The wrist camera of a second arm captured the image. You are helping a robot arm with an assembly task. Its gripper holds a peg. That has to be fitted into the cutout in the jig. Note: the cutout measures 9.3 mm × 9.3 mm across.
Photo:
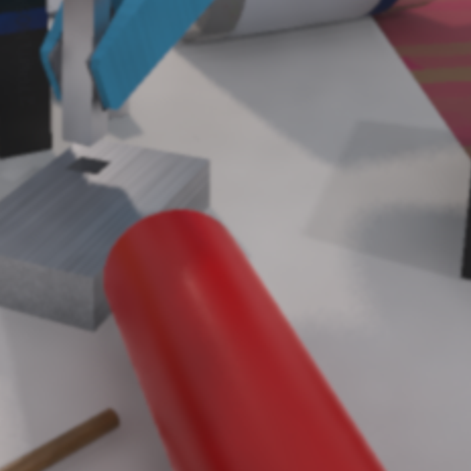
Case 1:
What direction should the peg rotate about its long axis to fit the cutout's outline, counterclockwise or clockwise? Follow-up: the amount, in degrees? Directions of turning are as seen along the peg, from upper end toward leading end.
Can't tell exactly from this view: somewhere between 4 degrees clockwise and 25 degrees counterclockwise. A closer look or another angle would help.
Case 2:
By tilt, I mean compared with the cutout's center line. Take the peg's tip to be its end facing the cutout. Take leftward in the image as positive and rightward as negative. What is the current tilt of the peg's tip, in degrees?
2°
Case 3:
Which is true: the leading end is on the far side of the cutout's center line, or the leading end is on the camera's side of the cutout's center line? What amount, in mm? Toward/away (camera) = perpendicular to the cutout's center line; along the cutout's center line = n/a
far side, 0.3 mm
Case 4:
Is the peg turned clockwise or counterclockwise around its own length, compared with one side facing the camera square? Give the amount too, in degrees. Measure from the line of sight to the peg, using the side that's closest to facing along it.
Hard to tell from this view: probably between 52 degrees clockwise and 23 degrees clockwise. A closer look or another angle would help.
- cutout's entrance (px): (88, 165)
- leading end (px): (84, 138)
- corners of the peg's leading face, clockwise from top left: (64, 140), (79, 130), (104, 136), (90, 147)
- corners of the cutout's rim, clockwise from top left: (64, 168), (81, 156), (112, 161), (96, 175)
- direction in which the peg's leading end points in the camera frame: [0.01, 0.93, 0.36]
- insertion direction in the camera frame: [0.04, 0.94, 0.34]
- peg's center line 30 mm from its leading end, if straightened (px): (82, 29)
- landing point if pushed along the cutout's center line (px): (85, 164)
